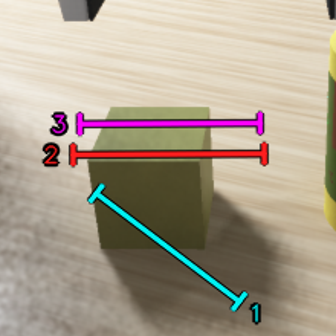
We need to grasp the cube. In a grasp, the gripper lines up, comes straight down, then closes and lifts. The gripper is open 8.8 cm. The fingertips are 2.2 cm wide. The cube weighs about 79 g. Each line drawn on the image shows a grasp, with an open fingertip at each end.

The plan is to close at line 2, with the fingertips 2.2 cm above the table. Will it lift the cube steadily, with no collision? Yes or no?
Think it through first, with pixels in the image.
Open fingertips: (73, 154) and (264, 153)
Way in: clear.
The fingers overlap it by 2.3 cm from their tips.
Width at the pads: 4.4 cm
Once gripped, the pads press on it head-on.
Weight: about 79 g
Center of mass: (156, 176), 1.8 cm horizontally from the middle of where it's gripped
The pads can hold that.
Answer: Yes
